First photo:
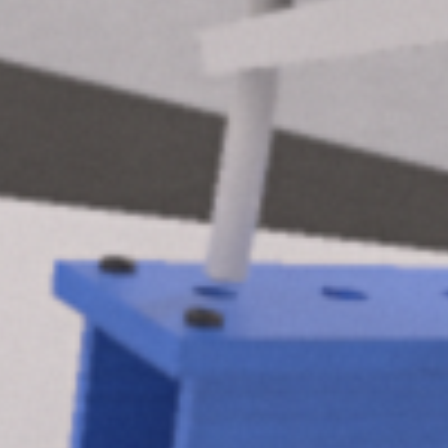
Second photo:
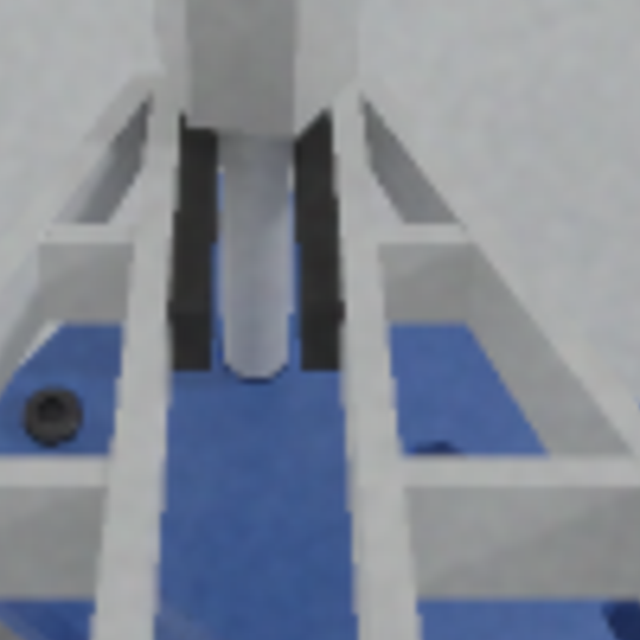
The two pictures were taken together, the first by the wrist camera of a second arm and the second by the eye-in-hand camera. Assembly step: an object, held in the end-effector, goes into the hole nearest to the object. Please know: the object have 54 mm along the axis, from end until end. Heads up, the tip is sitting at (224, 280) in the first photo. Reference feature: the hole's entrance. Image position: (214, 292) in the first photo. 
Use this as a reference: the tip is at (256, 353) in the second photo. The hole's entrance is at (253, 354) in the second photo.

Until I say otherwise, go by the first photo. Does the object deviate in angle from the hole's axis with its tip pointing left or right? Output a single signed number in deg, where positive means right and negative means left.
-2

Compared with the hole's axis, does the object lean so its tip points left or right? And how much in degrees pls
left, 2°

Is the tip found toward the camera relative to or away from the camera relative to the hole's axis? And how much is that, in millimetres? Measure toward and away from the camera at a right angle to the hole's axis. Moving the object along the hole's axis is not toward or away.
toward, 0.2 mm

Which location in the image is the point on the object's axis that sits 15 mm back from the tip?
(246, 145)

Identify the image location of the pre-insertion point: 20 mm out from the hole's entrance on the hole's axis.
(238, 111)

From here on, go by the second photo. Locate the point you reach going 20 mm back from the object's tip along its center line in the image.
(256, 187)

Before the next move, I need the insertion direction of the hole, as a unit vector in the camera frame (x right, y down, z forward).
[0.02, 0.72, 0.69]

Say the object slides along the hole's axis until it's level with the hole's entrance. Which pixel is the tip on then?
(256, 365)

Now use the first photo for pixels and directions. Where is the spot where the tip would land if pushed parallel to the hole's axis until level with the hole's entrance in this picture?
(222, 293)
